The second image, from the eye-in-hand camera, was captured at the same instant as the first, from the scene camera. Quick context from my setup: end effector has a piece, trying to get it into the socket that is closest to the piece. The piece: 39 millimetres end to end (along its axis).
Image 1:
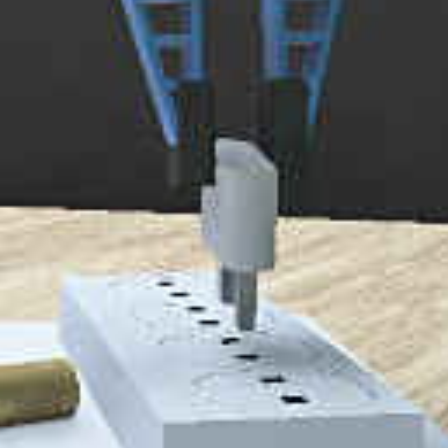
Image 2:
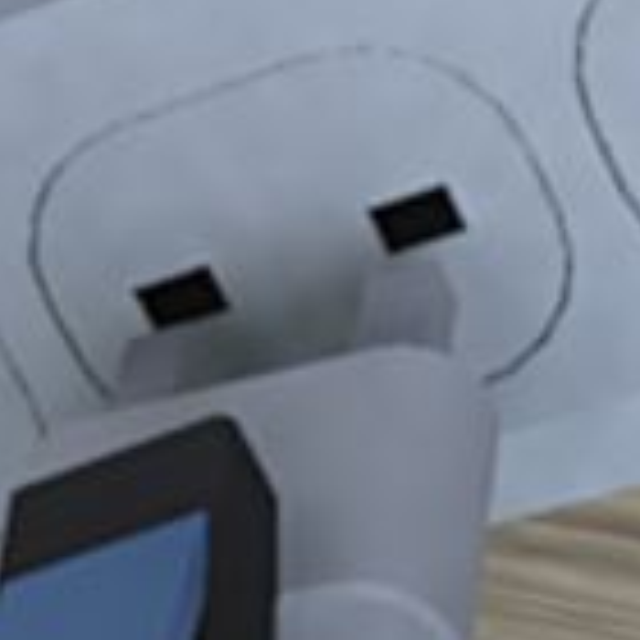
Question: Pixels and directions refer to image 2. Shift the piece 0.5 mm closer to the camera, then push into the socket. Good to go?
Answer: Not yet. That move goes the wrong way. Swing the piece's rear end 6° right and 4° closer to the camera, pivoting on its leading end. Shift the piece 0.5 mm farther from the camera. Then slide it straight in.
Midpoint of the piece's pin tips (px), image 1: (235, 314)
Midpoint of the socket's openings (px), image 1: (238, 348)
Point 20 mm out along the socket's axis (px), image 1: (237, 265)
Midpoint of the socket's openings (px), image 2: (298, 260)
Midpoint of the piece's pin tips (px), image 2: (290, 315)
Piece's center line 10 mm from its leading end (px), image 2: (269, 400)
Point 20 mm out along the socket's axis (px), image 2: (282, 415)
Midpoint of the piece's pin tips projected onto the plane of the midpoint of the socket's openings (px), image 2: (296, 255)
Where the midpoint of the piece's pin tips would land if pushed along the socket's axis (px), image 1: (236, 348)

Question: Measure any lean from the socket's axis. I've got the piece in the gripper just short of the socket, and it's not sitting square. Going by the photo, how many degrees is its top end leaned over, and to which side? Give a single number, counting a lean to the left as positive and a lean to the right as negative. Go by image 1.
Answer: -2°
